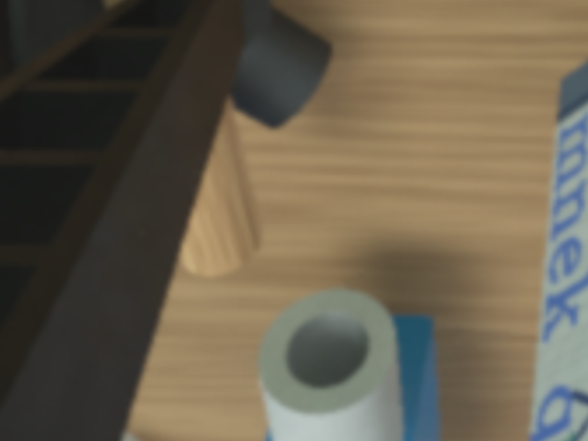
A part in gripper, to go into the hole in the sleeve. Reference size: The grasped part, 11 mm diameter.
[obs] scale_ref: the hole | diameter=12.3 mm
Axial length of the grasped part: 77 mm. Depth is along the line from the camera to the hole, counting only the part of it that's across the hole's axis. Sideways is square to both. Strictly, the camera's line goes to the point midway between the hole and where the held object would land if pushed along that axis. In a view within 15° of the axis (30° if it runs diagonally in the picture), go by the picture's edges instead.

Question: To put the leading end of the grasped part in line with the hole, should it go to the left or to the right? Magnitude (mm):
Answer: 11.6 mm right
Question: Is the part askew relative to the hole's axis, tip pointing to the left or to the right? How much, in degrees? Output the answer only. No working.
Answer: 2° right
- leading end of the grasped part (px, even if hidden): (223, 246)
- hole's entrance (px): (327, 349)
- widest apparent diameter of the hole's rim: 88 px
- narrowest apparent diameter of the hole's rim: 72 px
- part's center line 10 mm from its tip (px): (209, 197)
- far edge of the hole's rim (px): (320, 314)
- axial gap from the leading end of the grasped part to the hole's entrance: 25.5 mm
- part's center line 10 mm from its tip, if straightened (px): (213, 201)
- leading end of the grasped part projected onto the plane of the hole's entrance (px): (244, 350)
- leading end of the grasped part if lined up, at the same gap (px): (313, 246)
